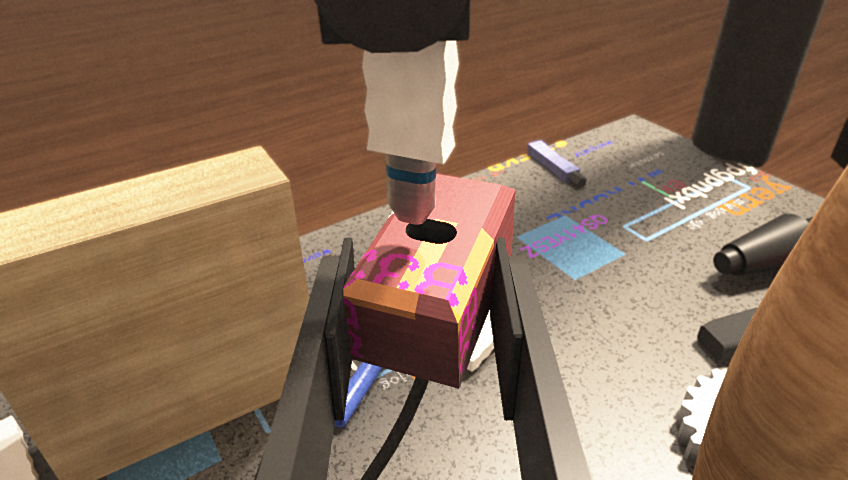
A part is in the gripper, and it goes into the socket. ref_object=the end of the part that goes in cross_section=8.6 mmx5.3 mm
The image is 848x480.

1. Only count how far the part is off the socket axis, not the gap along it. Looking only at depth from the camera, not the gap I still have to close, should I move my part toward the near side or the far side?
Toward the far side.
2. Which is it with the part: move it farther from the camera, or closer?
Move it farther from the camera, 2 mm.
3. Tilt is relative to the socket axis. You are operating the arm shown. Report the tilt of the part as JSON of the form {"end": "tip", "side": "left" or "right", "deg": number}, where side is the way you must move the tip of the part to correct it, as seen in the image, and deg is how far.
{"end": "tip", "side": "right", "deg": 3}
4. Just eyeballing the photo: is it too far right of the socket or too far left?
It's too far left.
